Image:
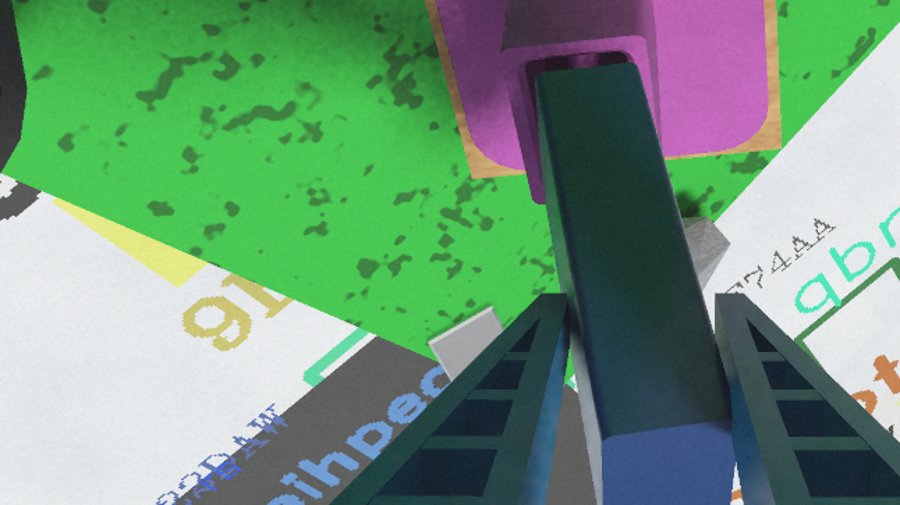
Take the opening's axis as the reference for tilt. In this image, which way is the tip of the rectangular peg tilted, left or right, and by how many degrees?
Left, 9 degrees

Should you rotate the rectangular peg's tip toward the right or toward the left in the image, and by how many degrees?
Toward the right, 9°

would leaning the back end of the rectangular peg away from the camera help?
no

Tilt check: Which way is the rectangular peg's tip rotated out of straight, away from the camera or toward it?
The tip is rotated 4° toward the camera.

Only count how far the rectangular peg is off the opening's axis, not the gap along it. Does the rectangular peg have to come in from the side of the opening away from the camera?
No

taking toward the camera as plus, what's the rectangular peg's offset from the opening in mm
+2 mm

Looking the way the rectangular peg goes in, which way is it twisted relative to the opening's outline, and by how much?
Clockwise, 6°

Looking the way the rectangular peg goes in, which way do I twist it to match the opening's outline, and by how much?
Counterclockwise, 6°
